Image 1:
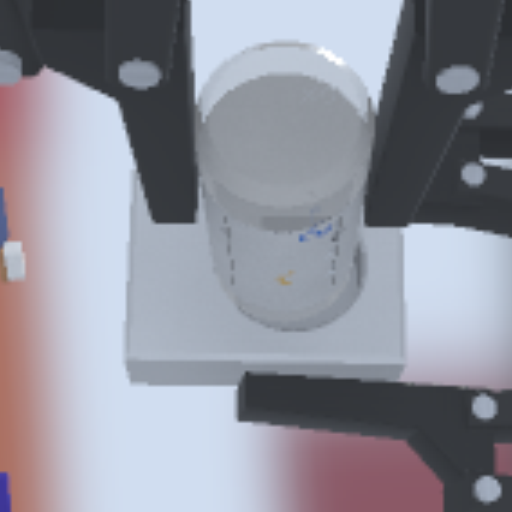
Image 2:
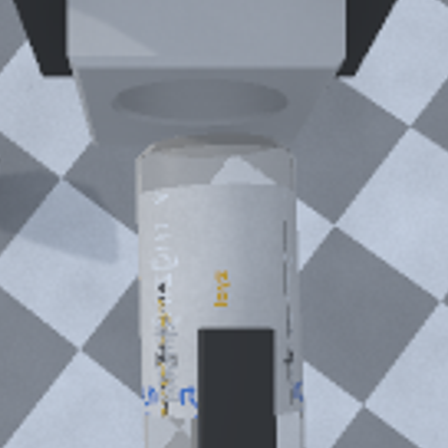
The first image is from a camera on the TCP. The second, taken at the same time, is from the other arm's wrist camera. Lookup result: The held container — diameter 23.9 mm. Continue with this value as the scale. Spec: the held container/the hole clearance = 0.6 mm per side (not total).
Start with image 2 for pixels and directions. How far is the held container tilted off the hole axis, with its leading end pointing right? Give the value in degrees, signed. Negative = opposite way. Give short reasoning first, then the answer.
Leading end at (214, 146)
20 mm back along its center line: (218, 277)
If it were straight, that would be at (215, 277)
The difference has a component of 3.7 px right
At about 6.67 px/mm, that's 3.7 / 6.67 = 0.6 mm
Its back end leans asin(0.6 / 20) = 2° that way, so its leading end points left
=> -2
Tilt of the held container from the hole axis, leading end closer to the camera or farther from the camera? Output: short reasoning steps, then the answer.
If it were straight, the held container would be seen about 77° from end-on
It's seen about 80° from end-on
Its back end leans 80 - 77 = 3° farther from the camera, so its leading end points closer to the camera
=> closer
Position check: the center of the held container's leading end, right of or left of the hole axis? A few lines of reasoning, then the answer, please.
Leading end at (214, 146), hole at (199, 104)
Gap along the axis ≈ 5.9 mm
Pushed straight in, it lands at (214, 108)
Its miss has a component of 14.9 px right
Scale that way ≈ 6.6 px/mm
Offset = 14.9 / 6.6 = 2.3 mm
=> right
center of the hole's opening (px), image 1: (292, 261)
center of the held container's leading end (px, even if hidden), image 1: (283, 259)
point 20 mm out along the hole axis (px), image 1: (300, 211)
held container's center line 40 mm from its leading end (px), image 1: (283, 150)
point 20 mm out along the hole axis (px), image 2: (199, 236)
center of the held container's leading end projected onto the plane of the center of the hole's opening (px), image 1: (281, 273)
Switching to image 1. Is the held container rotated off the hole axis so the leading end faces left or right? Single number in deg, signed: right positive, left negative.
+2
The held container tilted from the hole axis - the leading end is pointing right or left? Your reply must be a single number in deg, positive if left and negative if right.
-2
